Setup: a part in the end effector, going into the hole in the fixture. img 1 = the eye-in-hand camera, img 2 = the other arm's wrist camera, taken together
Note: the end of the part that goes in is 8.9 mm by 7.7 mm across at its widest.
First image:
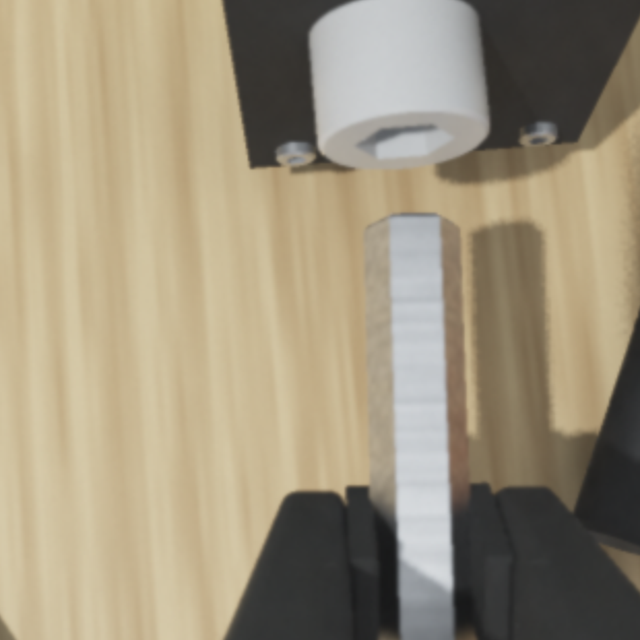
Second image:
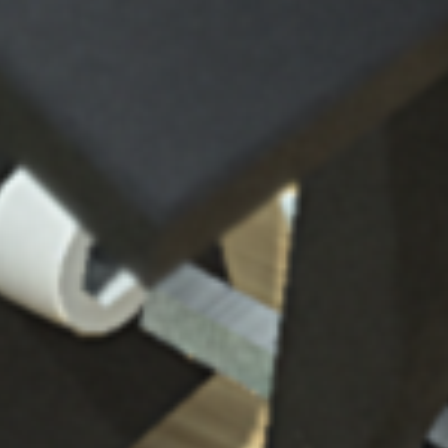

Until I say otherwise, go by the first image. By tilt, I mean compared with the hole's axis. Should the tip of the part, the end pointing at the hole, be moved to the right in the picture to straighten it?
No
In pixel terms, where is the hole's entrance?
(404, 142)
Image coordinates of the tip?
(411, 223)
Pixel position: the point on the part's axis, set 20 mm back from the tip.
(418, 439)
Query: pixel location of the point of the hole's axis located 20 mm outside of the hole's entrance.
(424, 355)
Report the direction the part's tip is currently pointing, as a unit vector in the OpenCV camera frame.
[-0.02, -0.99, 0.16]
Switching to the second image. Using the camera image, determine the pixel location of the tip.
(168, 299)
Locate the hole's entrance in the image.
(113, 263)
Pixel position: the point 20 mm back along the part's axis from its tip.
(309, 377)
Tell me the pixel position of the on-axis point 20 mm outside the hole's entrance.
(258, 332)
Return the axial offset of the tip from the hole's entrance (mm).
7.3
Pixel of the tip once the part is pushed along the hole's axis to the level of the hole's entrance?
(117, 274)
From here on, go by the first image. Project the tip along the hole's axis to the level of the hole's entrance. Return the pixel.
(404, 147)
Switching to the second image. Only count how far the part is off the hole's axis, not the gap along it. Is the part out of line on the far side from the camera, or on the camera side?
On the far side from the camera, 1.3 mm.
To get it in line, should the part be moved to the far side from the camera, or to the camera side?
To the camera side, 1.3 mm.
